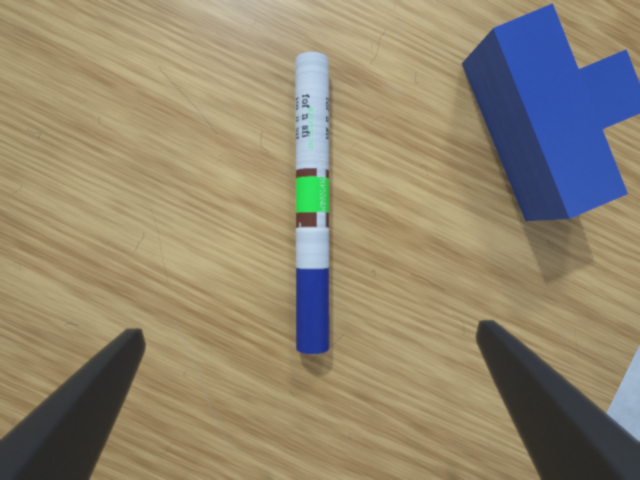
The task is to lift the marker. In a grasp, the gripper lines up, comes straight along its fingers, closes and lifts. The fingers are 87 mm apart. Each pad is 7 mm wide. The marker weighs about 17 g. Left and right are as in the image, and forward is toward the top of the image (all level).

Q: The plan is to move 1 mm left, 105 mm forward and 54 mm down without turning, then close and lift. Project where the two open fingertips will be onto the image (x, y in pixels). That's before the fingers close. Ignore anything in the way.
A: (200, 37) and (417, 36)

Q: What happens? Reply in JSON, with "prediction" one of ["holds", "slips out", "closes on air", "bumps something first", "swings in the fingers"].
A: {"prediction": "closes on air"}
